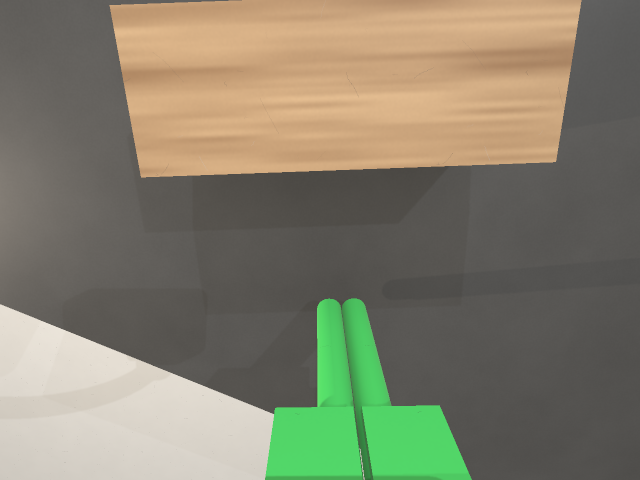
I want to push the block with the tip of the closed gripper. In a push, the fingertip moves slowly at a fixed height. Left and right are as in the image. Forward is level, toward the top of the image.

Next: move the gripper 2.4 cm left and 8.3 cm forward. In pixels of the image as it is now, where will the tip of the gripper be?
(279, 102)

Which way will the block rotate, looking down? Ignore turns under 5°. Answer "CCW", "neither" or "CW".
CW
